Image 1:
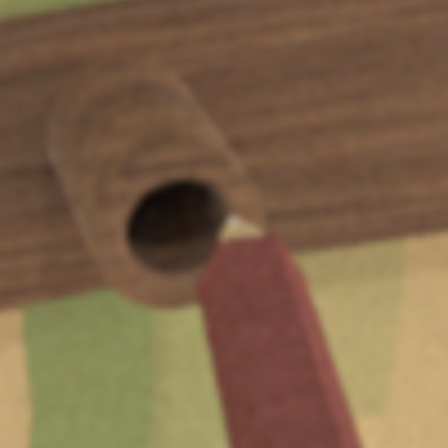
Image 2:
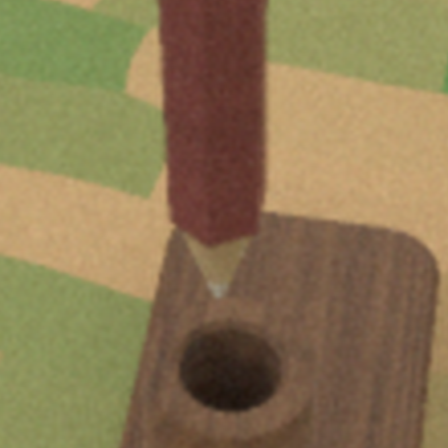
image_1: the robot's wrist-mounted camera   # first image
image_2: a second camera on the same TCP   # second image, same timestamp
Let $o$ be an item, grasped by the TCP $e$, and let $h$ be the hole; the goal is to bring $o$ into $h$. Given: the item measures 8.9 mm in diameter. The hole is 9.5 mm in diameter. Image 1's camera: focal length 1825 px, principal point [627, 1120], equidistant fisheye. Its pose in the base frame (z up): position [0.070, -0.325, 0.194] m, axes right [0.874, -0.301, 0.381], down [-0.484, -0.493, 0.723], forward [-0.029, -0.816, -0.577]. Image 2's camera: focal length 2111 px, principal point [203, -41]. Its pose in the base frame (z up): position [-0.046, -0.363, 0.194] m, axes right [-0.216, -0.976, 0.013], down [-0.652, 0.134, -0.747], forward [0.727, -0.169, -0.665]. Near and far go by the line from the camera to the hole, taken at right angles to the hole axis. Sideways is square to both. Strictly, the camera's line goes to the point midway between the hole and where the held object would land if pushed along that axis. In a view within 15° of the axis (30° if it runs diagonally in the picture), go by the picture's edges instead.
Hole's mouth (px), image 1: [178, 230]
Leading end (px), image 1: [234, 221]
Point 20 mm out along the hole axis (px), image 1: [224, 314]
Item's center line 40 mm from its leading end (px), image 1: [289, 422]
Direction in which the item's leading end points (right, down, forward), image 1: [-0.27, -0.74, 0.61]
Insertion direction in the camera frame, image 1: [-0.38, -0.72, 0.58]
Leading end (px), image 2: [219, 292]
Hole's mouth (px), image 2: [231, 365]
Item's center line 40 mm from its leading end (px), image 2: [213, 8]
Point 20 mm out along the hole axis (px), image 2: [236, 219]
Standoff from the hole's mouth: 4.9 mm
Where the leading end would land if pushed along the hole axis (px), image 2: [218, 326]
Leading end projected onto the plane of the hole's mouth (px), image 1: [222, 203]
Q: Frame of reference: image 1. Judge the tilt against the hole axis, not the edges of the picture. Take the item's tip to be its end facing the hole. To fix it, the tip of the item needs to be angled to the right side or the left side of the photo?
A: It needs to be angled to the left side.
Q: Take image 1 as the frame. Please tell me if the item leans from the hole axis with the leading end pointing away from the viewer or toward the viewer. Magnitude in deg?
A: Away, 3°
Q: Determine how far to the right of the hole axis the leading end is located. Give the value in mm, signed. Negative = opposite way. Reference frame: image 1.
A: 4.6
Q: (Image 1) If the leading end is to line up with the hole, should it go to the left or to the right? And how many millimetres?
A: Left, 4.6 mm
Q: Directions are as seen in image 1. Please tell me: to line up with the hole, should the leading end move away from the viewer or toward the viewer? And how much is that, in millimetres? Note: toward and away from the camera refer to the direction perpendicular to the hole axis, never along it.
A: Away, 0.1 mm
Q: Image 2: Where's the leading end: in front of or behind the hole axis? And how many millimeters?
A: Behind, 4.4 mm
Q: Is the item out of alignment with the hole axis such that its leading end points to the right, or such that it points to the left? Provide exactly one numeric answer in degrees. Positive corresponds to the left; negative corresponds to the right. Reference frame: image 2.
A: -1
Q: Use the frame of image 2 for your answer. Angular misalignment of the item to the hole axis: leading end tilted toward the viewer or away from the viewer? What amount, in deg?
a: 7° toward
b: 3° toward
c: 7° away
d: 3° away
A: c
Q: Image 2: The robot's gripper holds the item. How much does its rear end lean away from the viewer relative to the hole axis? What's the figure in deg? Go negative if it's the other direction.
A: -7
